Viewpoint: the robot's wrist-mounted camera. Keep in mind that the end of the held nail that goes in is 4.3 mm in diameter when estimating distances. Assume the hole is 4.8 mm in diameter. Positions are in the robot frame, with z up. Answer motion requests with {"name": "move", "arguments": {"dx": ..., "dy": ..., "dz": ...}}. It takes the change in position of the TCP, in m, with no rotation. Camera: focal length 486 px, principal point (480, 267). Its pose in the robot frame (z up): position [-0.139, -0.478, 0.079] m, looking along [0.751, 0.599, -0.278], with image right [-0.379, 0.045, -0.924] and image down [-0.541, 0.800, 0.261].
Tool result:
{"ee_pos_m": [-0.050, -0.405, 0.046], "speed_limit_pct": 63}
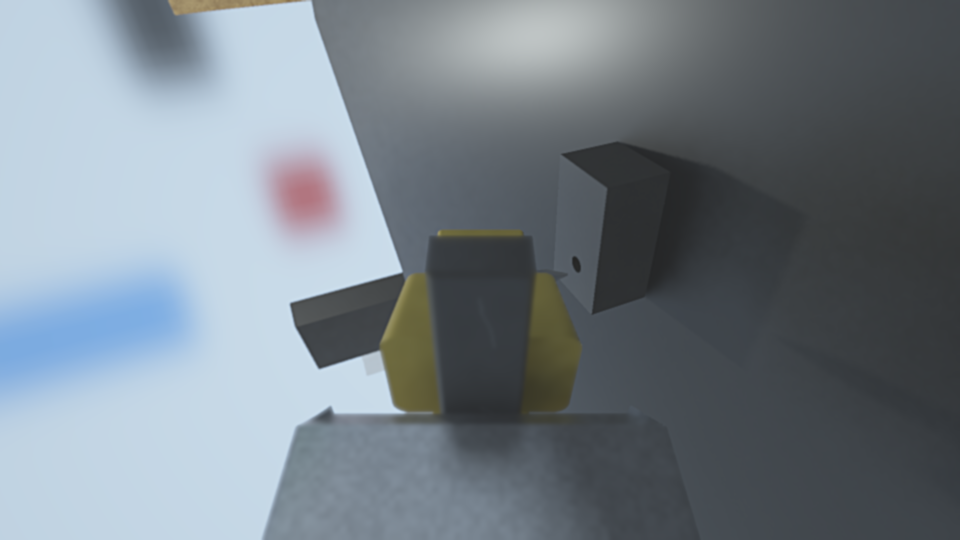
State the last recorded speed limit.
63%
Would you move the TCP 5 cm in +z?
{"name": "move", "arguments": {"dx": 0.000, "dy": 0.000, "dz": 0.050}}
